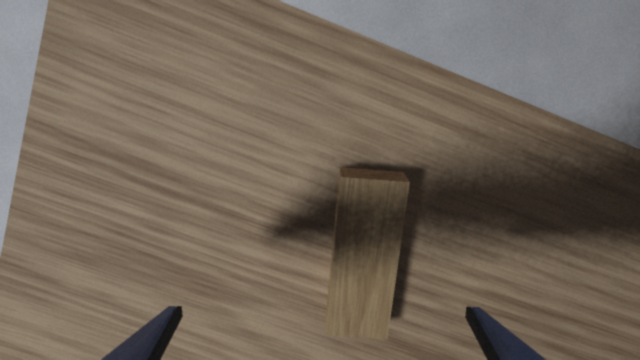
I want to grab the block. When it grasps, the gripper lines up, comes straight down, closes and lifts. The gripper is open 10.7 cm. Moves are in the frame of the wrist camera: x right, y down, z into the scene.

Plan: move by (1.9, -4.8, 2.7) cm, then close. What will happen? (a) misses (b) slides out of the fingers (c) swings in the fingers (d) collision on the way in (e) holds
e
